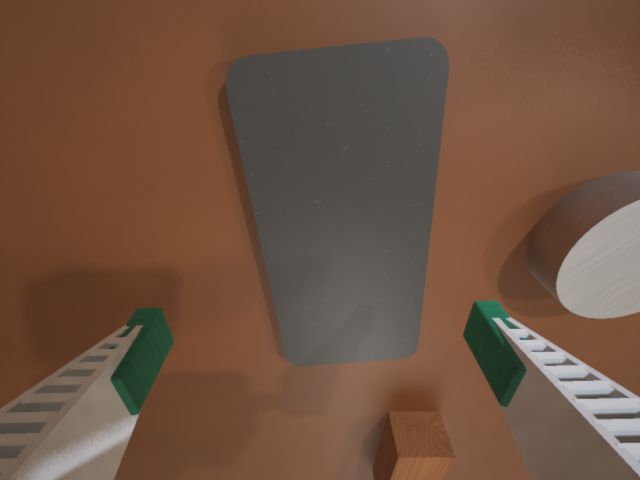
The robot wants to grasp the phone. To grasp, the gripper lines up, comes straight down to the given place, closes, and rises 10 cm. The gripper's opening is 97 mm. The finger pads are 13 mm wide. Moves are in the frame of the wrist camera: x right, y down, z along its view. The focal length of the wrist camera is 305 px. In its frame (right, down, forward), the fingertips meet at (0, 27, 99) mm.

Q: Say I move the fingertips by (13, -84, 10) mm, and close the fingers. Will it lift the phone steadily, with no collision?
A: Yes

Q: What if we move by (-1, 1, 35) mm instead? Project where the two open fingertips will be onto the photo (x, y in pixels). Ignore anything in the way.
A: (206, 305) and (427, 300)

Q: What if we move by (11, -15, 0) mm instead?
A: (203, 279) and (501, 273)

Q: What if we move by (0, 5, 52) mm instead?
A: (221, 305) and (416, 301)

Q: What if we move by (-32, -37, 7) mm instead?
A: (88, 213) and (367, 208)
